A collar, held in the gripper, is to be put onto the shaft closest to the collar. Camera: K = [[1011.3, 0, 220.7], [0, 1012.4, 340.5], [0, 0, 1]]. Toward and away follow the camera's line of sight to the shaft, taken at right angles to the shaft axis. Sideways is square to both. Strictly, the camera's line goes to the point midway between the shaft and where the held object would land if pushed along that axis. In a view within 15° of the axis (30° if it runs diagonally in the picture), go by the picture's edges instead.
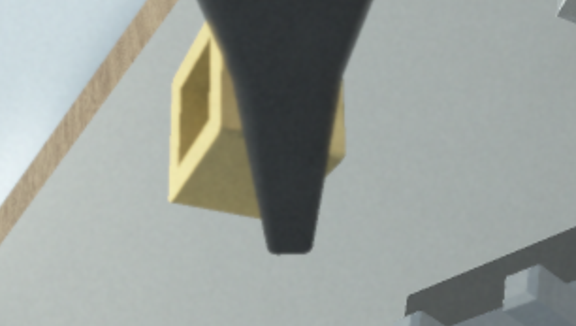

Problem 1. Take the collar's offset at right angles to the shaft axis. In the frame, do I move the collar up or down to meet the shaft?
down

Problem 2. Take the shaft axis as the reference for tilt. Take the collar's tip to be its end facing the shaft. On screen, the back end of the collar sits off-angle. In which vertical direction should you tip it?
Up

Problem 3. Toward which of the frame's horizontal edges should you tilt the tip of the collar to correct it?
Toward the bottom edge

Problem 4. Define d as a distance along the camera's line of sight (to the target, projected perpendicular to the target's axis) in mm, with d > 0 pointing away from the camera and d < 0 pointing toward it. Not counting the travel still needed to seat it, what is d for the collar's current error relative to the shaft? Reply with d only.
1.3

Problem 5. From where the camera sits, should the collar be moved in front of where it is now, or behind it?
in front
